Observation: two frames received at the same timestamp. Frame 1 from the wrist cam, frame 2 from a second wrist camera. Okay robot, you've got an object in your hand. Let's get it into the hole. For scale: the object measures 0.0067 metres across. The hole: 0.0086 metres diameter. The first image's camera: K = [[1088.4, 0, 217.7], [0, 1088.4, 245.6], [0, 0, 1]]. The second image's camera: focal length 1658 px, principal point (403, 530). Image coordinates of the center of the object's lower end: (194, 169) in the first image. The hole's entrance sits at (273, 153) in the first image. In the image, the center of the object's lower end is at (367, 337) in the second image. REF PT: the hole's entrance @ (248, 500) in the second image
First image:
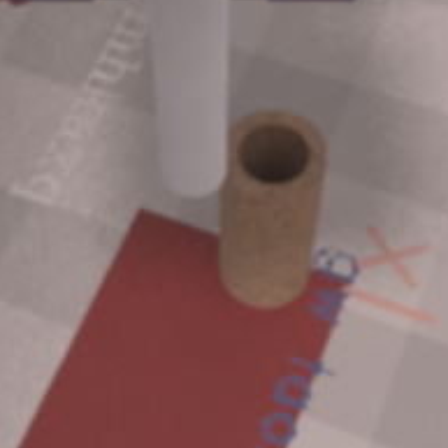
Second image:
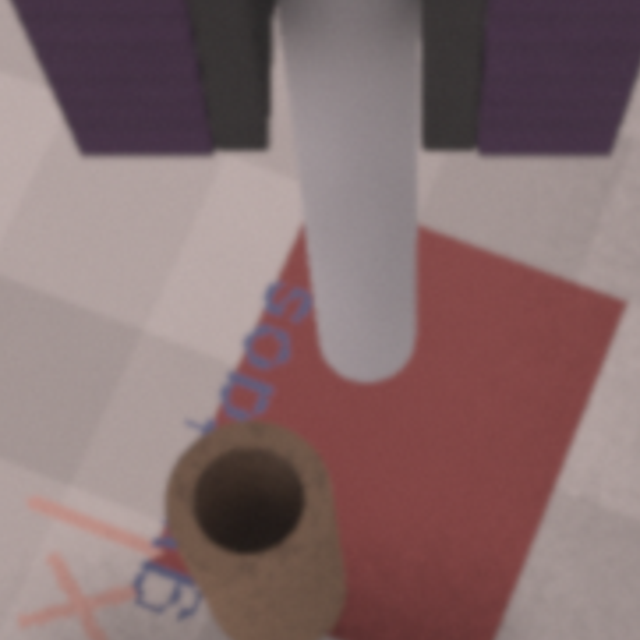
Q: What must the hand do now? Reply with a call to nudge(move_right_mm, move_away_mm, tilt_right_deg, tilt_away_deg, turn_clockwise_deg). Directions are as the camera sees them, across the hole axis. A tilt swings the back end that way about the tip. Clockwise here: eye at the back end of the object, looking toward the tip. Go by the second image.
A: nudge(-10.6, -7.2, 0, 0, 0)
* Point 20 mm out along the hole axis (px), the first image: (282, 46)
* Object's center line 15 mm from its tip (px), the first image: (191, 83)
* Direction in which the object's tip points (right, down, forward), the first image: [0.00, 0.48, 0.88]
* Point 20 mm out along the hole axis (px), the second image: (220, 413)
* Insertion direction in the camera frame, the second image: [0.00, 0.26, 0.96]
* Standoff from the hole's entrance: 10.6 mm
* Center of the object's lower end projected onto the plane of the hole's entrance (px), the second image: (370, 388)
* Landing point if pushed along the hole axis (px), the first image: (195, 219)
